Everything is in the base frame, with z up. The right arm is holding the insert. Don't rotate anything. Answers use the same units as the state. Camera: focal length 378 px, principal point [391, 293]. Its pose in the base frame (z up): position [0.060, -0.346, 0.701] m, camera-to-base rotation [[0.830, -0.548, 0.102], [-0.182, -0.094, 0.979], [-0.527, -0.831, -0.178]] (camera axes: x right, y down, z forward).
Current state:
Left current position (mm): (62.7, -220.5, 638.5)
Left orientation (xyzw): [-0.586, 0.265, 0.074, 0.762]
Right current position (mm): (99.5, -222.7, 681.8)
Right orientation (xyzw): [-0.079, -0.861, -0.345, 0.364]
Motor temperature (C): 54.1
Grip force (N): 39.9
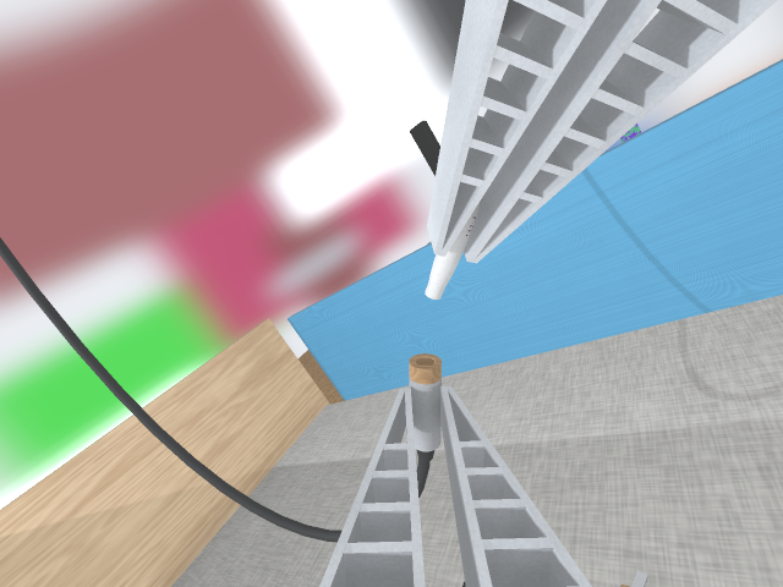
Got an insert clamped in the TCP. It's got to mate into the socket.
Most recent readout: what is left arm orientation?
[-0.586, 0.265, 0.074, 0.762]
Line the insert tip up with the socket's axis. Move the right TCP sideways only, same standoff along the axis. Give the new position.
(93.7, -232.0, 682.7)
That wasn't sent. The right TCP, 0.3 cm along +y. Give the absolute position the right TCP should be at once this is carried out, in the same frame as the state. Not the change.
(99.5, -219.7, 681.8)
